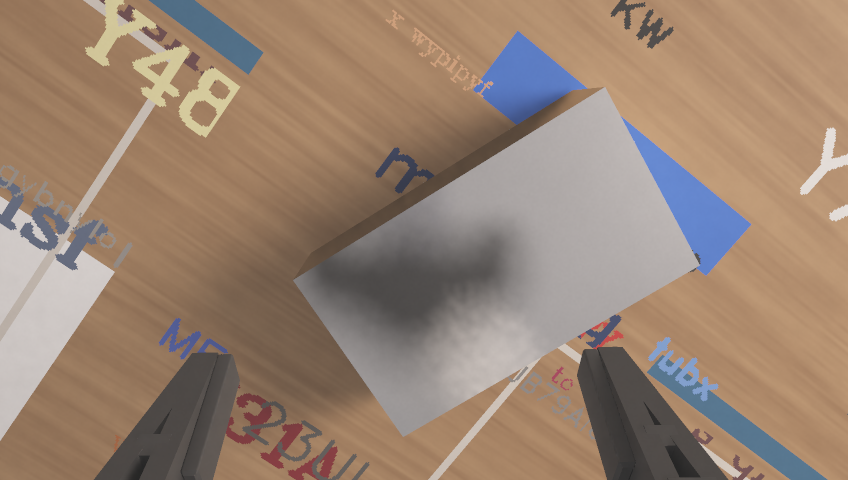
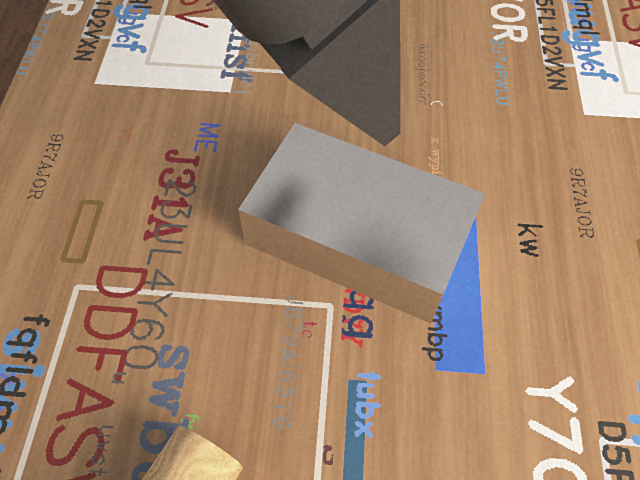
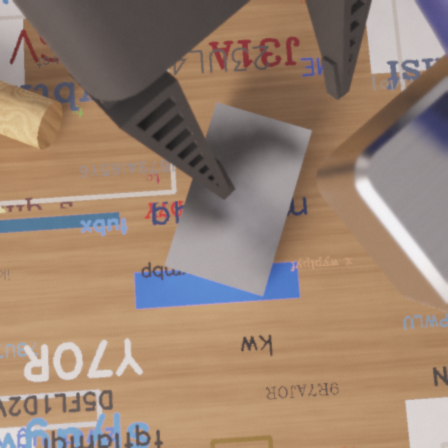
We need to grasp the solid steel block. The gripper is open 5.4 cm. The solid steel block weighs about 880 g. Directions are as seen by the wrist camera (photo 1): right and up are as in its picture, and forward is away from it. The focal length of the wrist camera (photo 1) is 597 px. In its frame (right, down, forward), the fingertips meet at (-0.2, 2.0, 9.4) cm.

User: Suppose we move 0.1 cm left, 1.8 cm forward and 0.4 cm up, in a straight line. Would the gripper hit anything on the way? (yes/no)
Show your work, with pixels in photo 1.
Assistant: Path of the gripper's tip: (409, 363) to (409, 322)
Height above the table: 7.7 cm to 5.9 cm
Nothing is in the way.
Answer: no

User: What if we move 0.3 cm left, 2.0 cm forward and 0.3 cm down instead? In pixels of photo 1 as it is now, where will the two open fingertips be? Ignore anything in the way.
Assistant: (255, 360) and (536, 356)

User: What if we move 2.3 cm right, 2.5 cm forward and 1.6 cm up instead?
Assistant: (392, 261) and (661, 258)

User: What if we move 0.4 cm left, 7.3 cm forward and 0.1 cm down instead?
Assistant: (304, 315) and (496, 313)

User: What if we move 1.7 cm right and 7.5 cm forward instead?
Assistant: (380, 310) and (570, 307)

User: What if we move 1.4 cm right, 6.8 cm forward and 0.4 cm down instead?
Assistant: (365, 326) and (563, 324)
